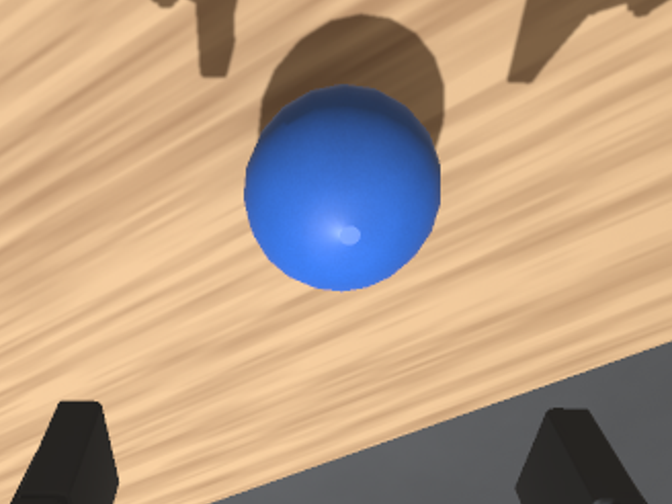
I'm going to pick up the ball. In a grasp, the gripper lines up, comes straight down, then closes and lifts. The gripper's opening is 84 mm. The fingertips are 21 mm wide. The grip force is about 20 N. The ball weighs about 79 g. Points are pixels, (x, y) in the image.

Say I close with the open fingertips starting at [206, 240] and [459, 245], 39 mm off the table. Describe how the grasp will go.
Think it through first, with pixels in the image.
Way in: clear.
The fingers overlap it by 24 mm from their tips.
Width at the pads: 60 mm
Once gripped, the pads press on it about 15° from head-on.
Weight: about 79 g
Center of mass: [340, 193], 13 mm horizontally from the middle of where it's gripped
The pads can hold that.
Answer: It's held firmly, and lifts cleanly.
